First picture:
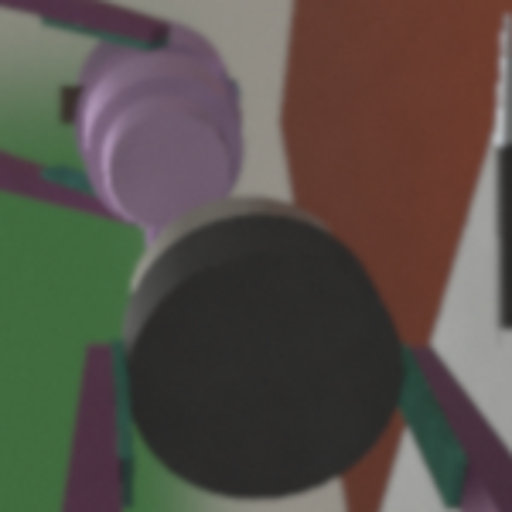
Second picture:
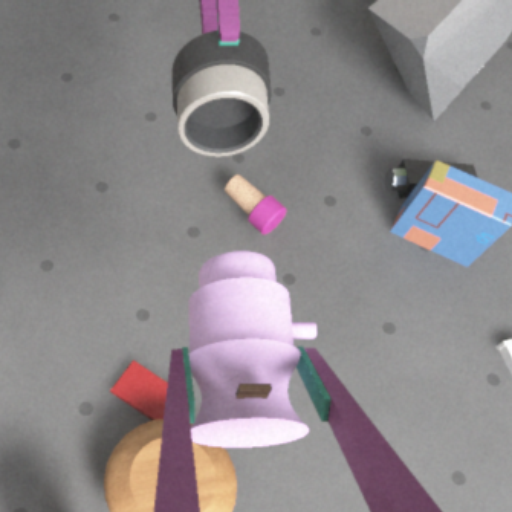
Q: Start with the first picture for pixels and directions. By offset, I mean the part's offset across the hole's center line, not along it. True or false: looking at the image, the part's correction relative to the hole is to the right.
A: True
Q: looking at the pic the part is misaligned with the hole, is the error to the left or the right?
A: to the left
